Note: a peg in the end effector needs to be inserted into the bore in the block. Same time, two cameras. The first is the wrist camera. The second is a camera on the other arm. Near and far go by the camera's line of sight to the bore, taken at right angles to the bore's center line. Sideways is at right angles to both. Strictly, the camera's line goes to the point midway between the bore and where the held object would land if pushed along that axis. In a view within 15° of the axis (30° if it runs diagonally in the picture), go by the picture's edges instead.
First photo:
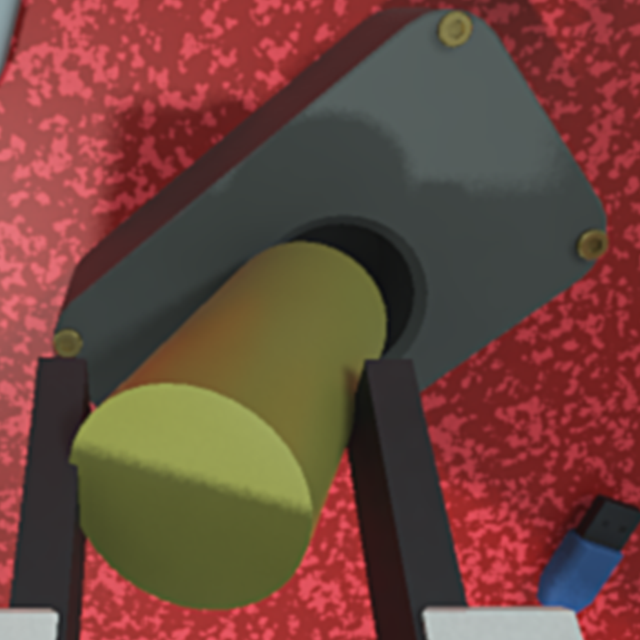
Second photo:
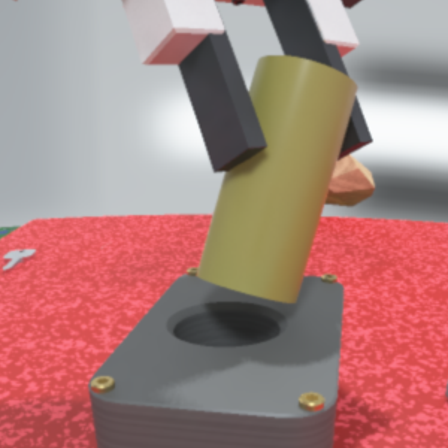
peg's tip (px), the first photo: (302, 322)
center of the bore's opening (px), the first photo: (336, 305)
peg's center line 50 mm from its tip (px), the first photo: (224, 443)
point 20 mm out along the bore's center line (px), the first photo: (358, 343)
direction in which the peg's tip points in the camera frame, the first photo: [0.32, -0.38, 0.87]
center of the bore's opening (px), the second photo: (226, 322)
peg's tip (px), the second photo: (246, 288)
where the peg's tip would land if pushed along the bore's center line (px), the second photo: (246, 315)
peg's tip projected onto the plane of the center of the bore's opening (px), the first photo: (296, 307)
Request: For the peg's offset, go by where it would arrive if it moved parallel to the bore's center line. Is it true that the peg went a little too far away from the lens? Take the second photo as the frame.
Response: Yes
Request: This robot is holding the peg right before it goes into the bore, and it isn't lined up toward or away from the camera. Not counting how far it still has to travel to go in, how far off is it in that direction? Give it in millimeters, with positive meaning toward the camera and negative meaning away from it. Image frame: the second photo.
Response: -5.2 mm
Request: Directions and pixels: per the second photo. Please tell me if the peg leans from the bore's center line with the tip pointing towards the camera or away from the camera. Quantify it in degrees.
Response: towards, 13°
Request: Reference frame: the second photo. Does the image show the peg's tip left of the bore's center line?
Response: no
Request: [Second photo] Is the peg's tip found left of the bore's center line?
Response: no
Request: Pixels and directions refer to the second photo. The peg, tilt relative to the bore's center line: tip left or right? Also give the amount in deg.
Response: left, 16°
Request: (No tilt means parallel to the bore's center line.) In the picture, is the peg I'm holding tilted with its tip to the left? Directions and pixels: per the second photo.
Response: Yes
